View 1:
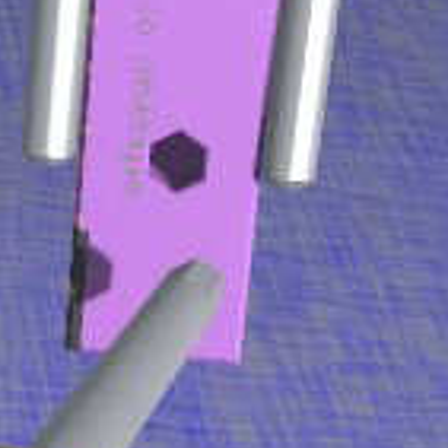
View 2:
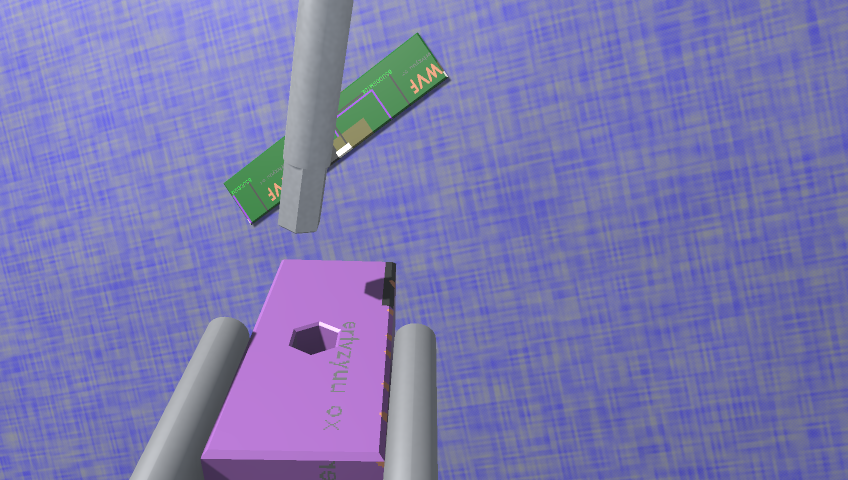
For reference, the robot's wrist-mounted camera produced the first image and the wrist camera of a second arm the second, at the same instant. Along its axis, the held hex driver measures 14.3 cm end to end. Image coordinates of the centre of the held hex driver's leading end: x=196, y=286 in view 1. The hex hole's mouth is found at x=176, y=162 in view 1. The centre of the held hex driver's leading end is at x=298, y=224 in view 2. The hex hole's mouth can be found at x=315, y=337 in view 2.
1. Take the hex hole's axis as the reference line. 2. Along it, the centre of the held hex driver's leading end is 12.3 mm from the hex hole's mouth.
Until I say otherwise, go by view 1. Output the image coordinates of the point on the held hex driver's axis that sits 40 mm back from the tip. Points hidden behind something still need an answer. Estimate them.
x=113, y=401
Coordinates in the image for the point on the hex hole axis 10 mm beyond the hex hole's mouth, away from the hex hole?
x=174, y=183
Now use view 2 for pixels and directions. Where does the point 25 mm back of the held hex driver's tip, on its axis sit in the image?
x=320, y=47
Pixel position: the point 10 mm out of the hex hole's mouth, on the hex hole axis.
x=311, y=275
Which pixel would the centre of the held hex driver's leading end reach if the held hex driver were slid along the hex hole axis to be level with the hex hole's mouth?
x=304, y=297
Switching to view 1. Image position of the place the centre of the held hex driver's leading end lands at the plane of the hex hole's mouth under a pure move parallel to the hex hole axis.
x=197, y=255
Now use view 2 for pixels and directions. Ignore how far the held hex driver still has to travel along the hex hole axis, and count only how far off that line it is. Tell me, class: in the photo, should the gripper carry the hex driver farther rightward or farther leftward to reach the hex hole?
It should carry it farther rightward.
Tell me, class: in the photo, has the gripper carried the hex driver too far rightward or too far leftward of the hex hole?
It has carried it too far leftward.
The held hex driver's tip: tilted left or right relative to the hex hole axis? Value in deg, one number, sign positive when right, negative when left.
-9
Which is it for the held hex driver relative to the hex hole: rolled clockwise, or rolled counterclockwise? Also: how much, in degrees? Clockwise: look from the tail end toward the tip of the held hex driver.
0 degrees
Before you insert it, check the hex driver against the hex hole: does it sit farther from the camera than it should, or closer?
Farther
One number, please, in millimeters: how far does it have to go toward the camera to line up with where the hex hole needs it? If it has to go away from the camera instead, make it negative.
+10 mm
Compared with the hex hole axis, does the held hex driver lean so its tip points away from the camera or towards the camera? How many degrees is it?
away, 3 degrees
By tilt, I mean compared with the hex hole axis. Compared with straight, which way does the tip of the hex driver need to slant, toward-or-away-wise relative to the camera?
Toward the camera
